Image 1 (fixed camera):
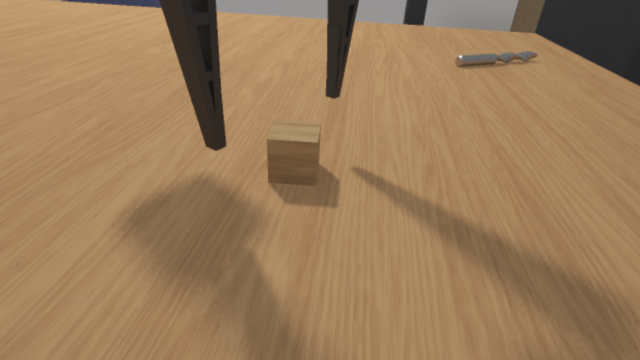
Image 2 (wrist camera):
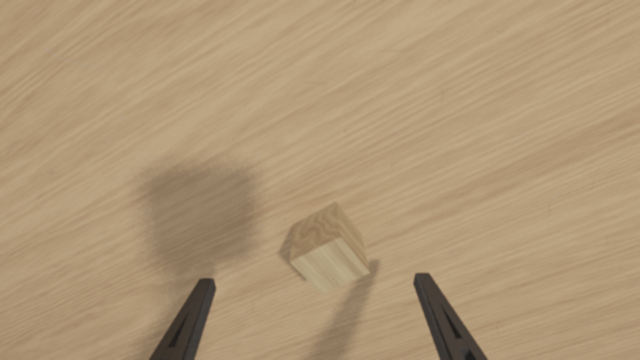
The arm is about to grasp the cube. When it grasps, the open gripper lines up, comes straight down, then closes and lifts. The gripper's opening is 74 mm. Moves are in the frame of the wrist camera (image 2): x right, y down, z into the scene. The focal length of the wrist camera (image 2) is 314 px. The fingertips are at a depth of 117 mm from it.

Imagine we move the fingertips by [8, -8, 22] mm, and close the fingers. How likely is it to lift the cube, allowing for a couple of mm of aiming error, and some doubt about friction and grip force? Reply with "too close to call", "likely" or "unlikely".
likely

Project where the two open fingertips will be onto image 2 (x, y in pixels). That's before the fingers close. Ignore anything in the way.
[250, 248] and [416, 244]

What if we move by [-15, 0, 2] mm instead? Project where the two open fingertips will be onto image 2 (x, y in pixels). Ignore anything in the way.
[177, 282] and [372, 277]

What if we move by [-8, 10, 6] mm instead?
[200, 303] and [389, 298]

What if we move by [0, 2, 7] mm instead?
[221, 283] and [408, 278]
